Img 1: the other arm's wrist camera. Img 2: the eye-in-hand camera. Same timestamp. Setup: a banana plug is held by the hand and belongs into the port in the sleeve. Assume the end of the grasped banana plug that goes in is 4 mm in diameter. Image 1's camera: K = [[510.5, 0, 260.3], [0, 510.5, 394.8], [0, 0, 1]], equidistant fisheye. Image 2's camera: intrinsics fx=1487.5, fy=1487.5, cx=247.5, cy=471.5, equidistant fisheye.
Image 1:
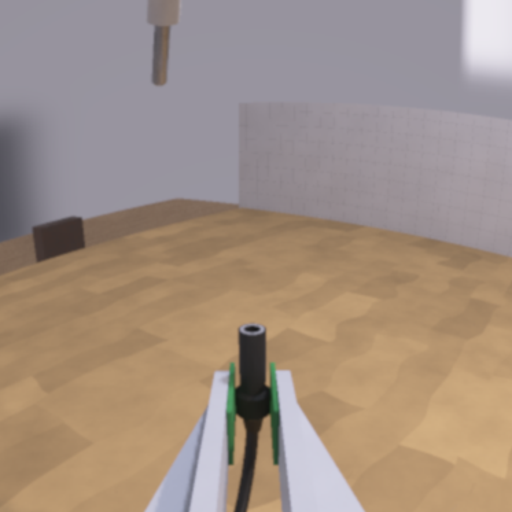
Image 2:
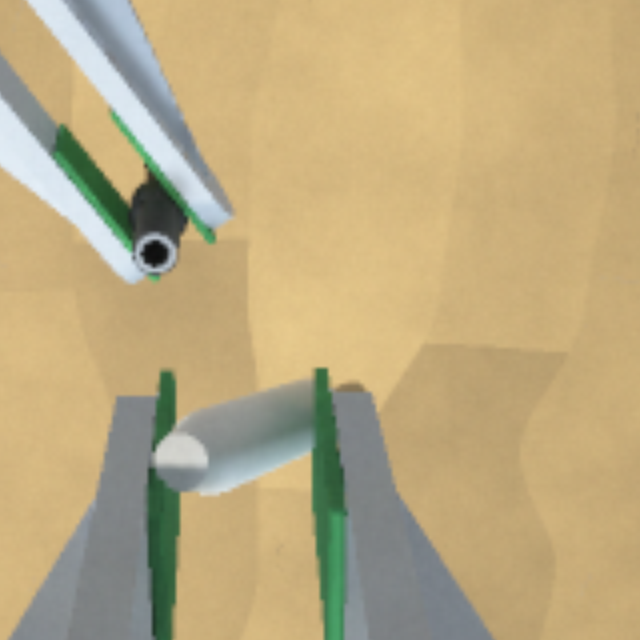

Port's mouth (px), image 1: [252, 329]
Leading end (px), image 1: [159, 83]
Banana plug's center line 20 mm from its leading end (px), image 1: [163, 13]
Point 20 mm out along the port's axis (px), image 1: [251, 259]
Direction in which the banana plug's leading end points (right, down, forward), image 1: [-0.15, 0.51, 0.85]
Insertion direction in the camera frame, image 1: [0.00, 0.85, 0.53]
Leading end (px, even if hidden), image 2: [354, 397]
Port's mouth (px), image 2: [155, 253]
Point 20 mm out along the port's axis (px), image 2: [151, 295]
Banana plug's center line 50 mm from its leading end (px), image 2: [199, 455]
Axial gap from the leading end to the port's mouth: 66 mm
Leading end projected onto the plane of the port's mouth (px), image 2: [315, 230]
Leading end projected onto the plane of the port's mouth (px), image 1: [172, 313]

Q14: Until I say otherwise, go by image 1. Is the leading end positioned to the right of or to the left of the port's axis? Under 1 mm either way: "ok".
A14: Left

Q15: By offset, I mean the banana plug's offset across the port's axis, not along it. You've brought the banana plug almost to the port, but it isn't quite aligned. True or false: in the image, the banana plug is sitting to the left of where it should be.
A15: True

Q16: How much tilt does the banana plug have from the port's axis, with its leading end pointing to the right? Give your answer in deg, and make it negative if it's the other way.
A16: -6

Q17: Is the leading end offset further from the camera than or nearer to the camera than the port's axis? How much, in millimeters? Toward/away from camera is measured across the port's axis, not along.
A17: Further, 14 mm

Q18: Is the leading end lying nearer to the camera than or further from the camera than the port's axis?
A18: Further

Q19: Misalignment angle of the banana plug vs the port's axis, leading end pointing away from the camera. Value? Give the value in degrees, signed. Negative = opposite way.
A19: 28

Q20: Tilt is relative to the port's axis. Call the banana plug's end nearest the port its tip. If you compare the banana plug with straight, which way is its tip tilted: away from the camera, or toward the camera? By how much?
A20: Away from the camera, 28 degrees

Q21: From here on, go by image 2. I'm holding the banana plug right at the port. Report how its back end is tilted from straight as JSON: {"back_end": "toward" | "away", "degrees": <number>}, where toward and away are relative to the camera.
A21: {"back_end": "toward", "degrees": 19}

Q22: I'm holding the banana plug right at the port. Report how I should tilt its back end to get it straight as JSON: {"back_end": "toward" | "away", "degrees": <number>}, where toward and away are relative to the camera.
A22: {"back_end": "away", "degrees": 19}
